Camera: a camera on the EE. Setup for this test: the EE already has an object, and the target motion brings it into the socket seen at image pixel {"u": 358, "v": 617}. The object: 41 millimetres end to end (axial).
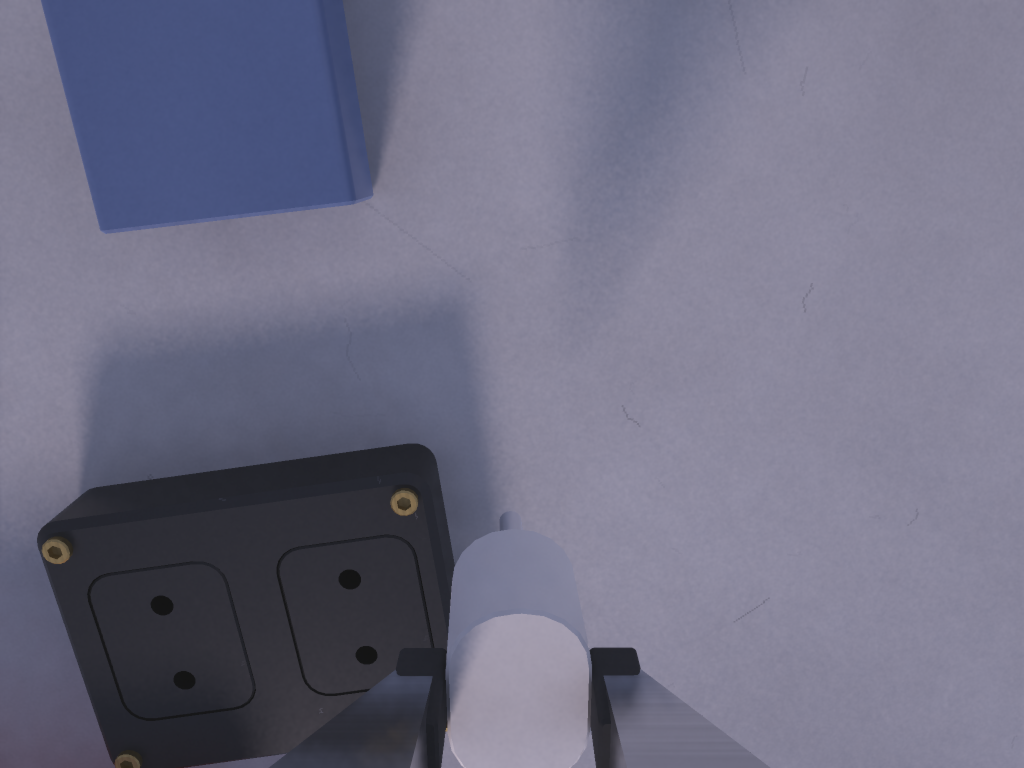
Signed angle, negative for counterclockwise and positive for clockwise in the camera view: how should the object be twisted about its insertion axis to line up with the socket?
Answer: -7°
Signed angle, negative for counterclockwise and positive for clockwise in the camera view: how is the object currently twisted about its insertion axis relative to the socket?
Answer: 7°
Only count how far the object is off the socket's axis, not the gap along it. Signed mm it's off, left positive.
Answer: -30.0 mm
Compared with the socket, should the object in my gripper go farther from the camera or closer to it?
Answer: It should go farther from the camera.
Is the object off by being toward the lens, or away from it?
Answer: Toward the lens, 22.5 mm.
